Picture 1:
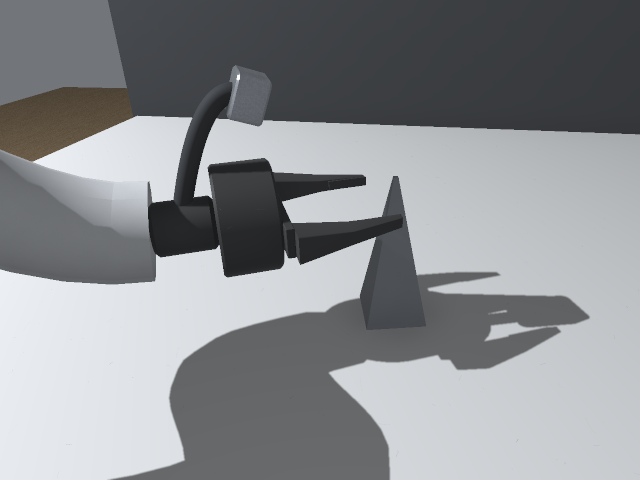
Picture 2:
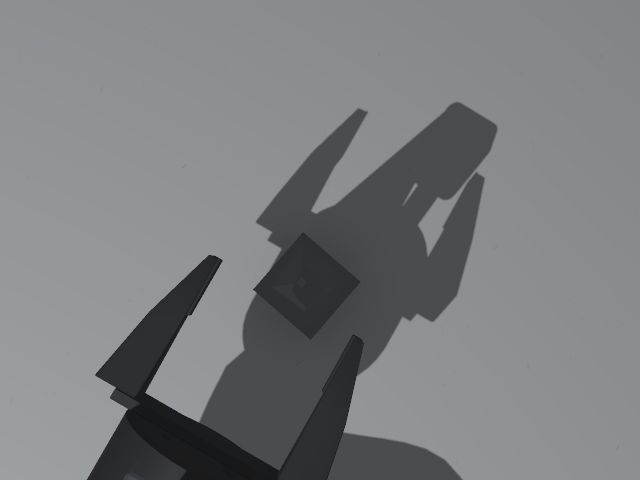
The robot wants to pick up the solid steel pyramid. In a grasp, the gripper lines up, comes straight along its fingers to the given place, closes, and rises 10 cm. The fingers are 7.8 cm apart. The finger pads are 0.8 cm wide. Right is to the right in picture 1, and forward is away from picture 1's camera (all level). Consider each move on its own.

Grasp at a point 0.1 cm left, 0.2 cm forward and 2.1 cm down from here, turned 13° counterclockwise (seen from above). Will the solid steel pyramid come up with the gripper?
No

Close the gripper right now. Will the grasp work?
No

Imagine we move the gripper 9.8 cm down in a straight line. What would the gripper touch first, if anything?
The table

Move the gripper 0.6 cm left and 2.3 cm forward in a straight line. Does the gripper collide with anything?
No

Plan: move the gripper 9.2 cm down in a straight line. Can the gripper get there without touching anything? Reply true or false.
false
